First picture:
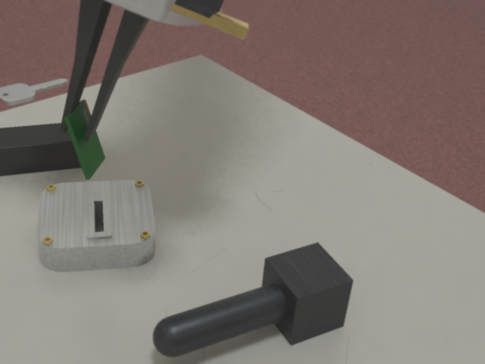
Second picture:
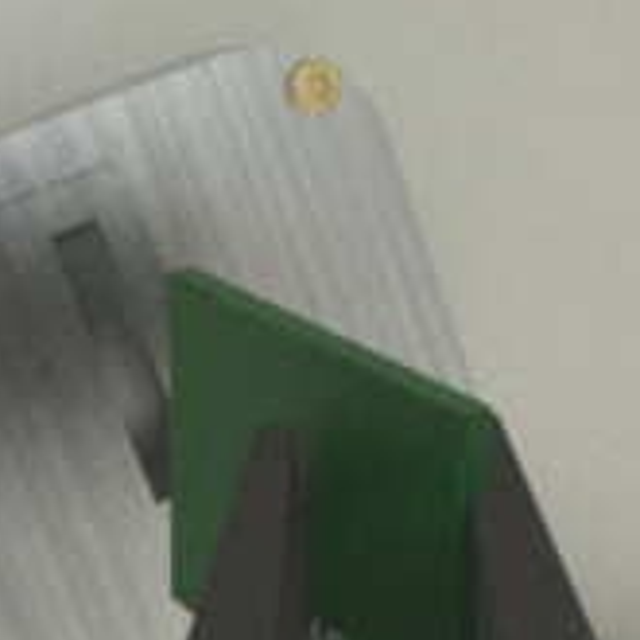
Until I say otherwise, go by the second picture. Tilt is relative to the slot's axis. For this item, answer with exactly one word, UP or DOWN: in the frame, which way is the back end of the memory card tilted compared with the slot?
DOWN
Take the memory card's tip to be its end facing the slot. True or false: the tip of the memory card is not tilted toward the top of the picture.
False
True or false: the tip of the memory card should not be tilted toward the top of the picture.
True
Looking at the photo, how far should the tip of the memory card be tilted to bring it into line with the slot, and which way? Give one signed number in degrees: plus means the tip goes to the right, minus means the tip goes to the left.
18°
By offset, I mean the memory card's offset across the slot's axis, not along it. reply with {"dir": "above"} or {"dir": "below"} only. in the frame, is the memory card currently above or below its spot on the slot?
{"dir": "above"}
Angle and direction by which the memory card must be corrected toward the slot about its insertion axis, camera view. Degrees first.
18° counterclockwise
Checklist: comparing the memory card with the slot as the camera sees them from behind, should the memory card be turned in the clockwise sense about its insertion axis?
No
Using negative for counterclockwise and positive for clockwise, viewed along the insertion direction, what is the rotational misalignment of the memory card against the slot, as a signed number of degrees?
+18°
